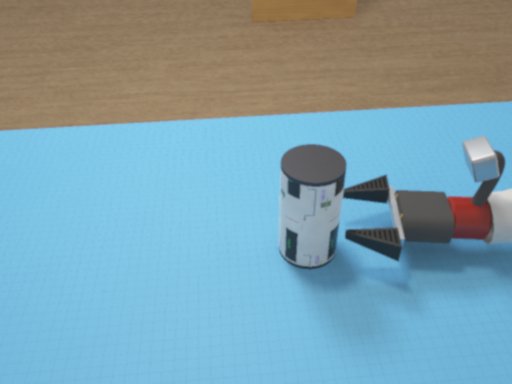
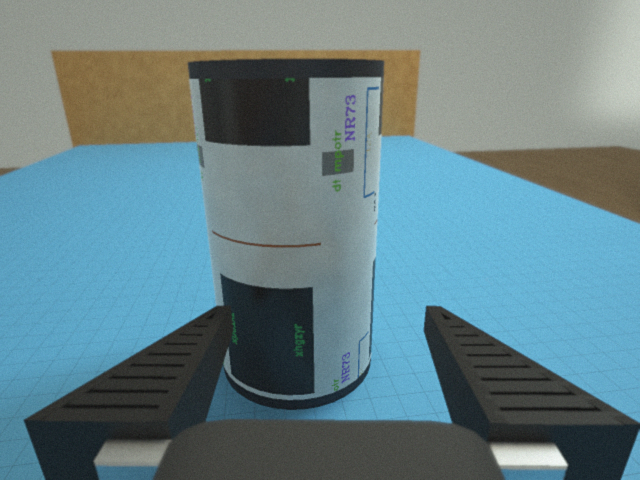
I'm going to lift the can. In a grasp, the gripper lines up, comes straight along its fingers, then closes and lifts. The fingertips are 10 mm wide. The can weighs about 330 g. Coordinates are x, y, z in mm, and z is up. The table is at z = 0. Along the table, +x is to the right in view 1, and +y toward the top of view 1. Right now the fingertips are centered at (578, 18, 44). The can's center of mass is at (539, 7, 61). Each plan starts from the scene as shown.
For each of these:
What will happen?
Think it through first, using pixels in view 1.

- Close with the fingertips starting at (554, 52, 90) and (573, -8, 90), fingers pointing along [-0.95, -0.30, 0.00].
Open fingertips: (321, 161) and (346, 196)
Their height above the table: 90 mm
Way in: clear.
The fingers overlap it by 5 mm from their tips.
They meet a corner or a slope.
That's too steep for friction to hold.
Answer: It slips out as the fingers close.

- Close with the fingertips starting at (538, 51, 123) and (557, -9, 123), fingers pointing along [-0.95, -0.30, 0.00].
Open fingertips: (308, 138) and (333, 171)
Their height above the table: 123 mm
Way in: a finger hits the can at (345, 169).
Answer: A finger hits the can on the way in.
